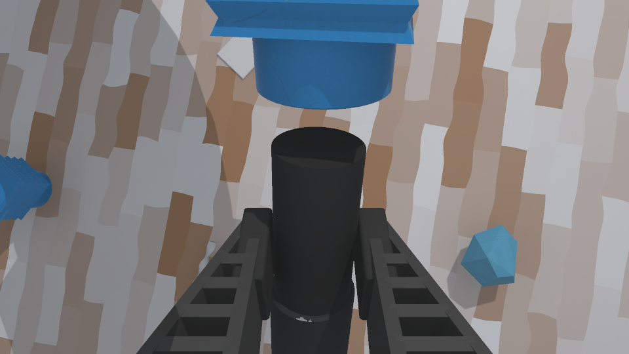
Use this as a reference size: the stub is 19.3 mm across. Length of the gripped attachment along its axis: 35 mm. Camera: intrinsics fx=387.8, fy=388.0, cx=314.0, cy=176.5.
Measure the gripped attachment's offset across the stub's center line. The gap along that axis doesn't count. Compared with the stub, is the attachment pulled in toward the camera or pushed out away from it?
Pushed out

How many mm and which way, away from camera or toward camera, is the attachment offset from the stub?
5.1 mm away from the camera.

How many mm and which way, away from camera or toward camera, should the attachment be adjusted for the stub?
5.1 mm toward the camera.

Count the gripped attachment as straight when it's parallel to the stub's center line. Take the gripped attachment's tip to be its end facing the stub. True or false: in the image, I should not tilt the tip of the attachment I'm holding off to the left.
False

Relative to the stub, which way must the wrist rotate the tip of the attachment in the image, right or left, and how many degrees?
Left, 2 degrees
